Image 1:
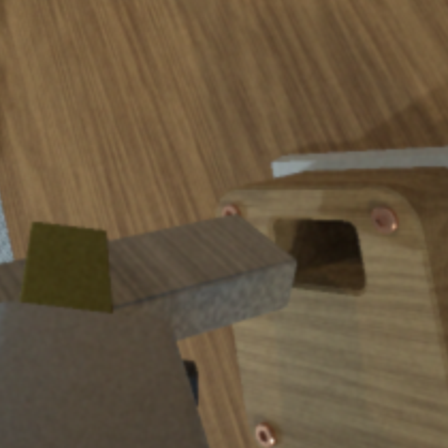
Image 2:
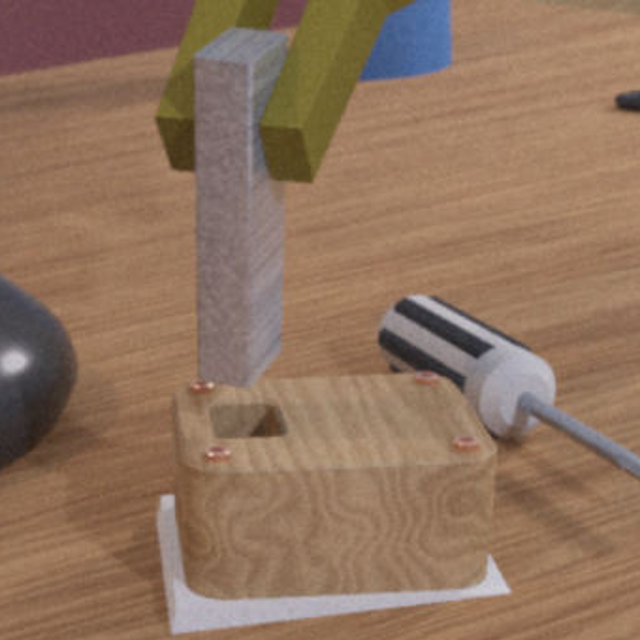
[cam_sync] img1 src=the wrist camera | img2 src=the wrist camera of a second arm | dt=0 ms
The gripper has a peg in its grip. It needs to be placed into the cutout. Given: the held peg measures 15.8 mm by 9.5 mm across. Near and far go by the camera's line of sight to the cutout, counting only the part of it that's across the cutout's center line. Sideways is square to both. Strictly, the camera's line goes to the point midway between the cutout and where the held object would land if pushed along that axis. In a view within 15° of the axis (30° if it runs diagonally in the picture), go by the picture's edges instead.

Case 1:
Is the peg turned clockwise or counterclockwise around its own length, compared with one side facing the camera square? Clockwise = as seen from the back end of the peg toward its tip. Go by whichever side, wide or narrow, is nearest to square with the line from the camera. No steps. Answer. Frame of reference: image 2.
Clockwise
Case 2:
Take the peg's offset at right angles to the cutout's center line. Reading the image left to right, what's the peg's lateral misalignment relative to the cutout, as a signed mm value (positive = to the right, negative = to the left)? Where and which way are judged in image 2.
-1 mm
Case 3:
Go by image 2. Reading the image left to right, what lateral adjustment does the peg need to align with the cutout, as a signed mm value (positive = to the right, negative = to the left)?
+1 mm
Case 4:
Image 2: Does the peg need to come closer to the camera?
No.
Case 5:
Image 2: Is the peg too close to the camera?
Yes.
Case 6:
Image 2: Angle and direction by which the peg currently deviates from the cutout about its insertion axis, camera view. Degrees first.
26.8° clockwise
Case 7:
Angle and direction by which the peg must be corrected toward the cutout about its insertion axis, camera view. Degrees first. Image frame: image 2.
26.8° counterclockwise
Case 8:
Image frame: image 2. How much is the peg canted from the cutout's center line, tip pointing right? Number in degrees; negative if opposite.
-0.4
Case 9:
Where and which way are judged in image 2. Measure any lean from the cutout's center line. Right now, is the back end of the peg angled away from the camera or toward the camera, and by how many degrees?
Toward the camera, 8.7 degrees
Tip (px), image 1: x=259, y=258
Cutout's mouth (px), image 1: x=314, y=253
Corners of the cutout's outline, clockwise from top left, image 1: x=268, y=218, x=352, y=221, x=365, y=292, x=279, y=282
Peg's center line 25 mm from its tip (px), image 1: x=138, y=289
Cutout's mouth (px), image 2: x=244, y=417
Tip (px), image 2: x=240, y=363
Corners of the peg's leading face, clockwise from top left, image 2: x=231, y=339, x=282, y=348, x=249, y=389, x=196, y=379
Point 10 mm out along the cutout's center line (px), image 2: x=244, y=361
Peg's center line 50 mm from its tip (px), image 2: x=241, y=56
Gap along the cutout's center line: 11 mm
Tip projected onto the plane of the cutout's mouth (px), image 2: x=240, y=424
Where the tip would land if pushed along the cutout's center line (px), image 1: x=297, y=245
